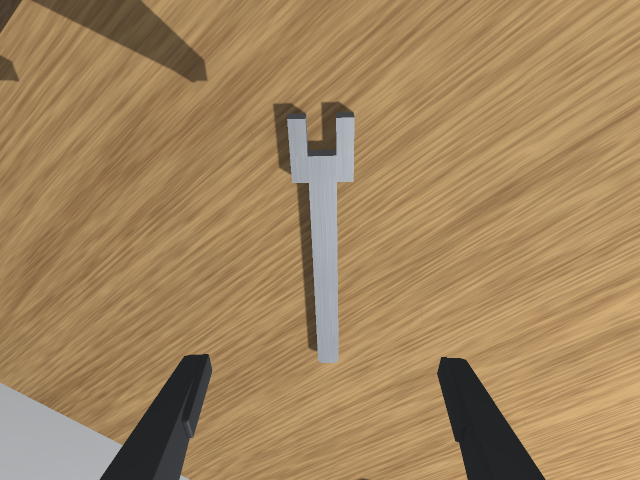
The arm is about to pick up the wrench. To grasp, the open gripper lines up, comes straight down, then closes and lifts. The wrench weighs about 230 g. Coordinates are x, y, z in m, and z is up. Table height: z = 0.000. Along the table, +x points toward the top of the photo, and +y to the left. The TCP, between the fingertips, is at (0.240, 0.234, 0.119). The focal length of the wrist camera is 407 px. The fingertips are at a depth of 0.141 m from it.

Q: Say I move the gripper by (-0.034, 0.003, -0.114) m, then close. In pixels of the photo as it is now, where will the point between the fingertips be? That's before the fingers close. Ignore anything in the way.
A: (320, 252)

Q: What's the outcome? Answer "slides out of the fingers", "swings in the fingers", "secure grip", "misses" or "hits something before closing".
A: secure grip

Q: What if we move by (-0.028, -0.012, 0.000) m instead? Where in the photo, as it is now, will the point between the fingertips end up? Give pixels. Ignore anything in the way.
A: (355, 412)

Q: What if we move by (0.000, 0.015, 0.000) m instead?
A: (279, 362)
